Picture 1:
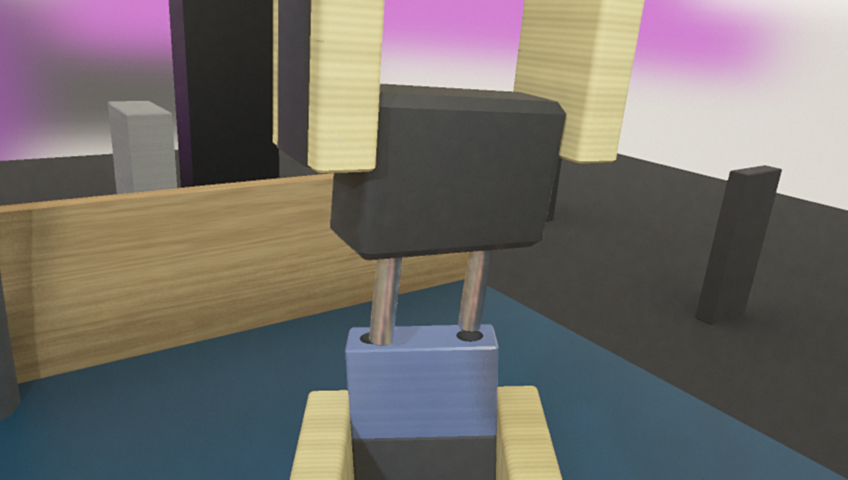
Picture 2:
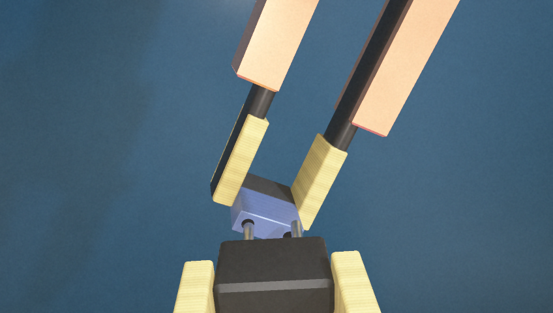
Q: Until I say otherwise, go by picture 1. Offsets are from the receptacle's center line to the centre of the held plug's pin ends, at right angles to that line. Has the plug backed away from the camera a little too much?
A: No
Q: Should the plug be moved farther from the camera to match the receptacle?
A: Yes
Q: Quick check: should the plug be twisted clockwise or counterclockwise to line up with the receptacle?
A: clockwise
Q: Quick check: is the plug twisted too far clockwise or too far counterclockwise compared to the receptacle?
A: counterclockwise
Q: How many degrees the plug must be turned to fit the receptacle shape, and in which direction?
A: 28° clockwise
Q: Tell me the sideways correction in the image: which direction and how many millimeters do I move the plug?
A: Left, 1 mm
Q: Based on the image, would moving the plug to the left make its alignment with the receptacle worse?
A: No
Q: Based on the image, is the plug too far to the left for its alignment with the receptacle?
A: No
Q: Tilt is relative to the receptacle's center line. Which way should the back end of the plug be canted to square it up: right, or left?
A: It should be canted left.
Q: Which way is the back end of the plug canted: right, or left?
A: It's canted right.
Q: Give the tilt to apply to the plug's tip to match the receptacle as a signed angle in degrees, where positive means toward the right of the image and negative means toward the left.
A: +8°
